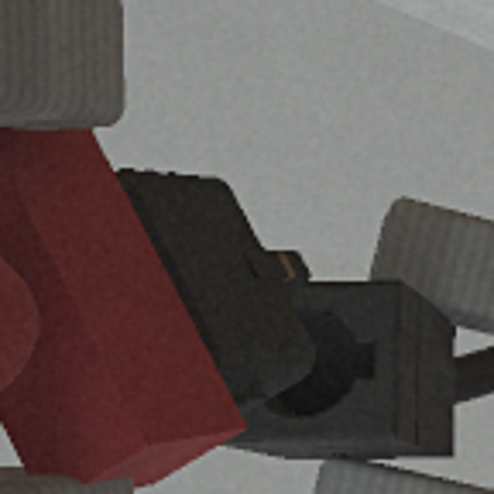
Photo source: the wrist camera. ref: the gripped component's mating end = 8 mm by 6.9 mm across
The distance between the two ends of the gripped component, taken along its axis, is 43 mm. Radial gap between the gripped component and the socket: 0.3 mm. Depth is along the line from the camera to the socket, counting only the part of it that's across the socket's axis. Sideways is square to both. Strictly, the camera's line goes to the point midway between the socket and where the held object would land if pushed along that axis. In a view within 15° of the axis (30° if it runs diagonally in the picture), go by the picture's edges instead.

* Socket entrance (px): (302, 360)
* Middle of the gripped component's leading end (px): (256, 298)
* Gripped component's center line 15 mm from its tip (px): (136, 302)
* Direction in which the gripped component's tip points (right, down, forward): [0.21, 0.00, 0.98]
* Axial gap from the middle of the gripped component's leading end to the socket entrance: 8.5 mm
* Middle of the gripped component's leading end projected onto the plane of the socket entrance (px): (289, 315)
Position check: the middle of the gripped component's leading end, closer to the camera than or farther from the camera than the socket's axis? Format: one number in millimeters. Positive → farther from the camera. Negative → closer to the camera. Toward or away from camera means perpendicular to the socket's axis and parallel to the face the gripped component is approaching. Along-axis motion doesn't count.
2.2
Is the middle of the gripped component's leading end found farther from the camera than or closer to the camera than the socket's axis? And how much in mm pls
2.2 mm farther
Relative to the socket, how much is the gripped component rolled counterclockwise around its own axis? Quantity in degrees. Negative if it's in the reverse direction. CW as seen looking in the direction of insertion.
28.2
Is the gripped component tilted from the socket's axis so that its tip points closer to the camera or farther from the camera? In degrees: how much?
6.4° closer
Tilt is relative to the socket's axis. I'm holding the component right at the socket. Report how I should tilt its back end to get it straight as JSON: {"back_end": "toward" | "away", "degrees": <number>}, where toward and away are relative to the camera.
{"back_end": "toward", "degrees": 6.4}
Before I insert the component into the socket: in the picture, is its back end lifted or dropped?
Dropped
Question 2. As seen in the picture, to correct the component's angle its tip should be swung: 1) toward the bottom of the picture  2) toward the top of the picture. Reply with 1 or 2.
1
